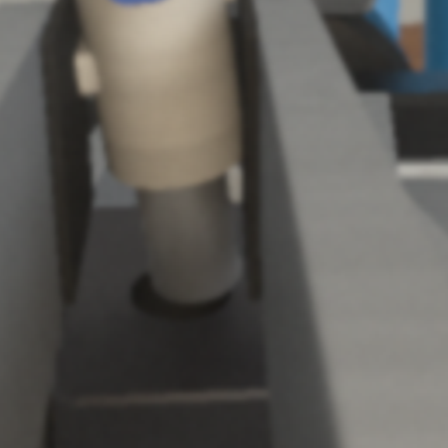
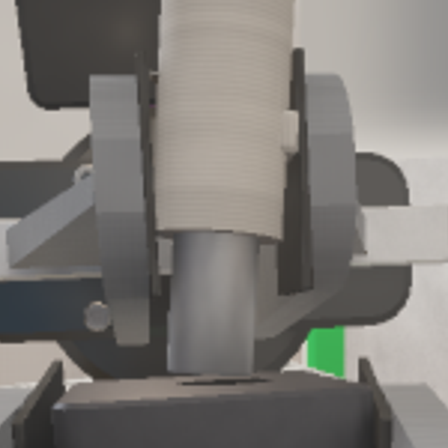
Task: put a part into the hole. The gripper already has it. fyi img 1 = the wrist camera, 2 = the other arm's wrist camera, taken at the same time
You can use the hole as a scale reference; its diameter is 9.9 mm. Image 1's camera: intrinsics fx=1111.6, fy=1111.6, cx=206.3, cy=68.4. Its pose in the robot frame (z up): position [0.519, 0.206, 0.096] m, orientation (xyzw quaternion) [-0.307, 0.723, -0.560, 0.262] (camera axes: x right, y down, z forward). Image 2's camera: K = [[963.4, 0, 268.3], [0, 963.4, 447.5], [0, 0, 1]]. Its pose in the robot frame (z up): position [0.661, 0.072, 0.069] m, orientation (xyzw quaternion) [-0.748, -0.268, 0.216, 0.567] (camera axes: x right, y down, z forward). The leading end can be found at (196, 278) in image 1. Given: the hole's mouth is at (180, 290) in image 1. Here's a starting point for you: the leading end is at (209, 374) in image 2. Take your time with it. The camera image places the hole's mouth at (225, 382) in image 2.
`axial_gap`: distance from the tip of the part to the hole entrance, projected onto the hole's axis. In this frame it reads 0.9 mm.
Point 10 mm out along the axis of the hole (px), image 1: (176, 198)
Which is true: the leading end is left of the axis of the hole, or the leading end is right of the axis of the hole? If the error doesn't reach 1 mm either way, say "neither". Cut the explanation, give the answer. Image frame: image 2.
Left
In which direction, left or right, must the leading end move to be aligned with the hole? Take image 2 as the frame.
Right
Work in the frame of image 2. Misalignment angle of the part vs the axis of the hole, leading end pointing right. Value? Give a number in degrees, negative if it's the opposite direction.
-6
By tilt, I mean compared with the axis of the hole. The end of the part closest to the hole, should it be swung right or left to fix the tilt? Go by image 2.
It should be swung right.
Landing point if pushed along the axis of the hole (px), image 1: (196, 286)
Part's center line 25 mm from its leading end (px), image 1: (158, 39)
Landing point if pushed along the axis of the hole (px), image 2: (210, 383)
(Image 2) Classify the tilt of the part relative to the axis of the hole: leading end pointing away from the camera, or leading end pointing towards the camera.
Towards
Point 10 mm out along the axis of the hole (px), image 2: (219, 282)
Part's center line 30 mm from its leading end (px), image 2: (225, 67)
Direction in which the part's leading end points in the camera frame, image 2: [-0.06, 0.99, 0.10]
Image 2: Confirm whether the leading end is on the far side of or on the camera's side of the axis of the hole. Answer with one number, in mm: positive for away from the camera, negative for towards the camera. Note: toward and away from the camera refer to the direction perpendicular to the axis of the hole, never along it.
-0.8
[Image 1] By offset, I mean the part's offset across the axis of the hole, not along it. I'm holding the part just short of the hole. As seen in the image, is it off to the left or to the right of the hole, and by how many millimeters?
To the right, 1.6 mm
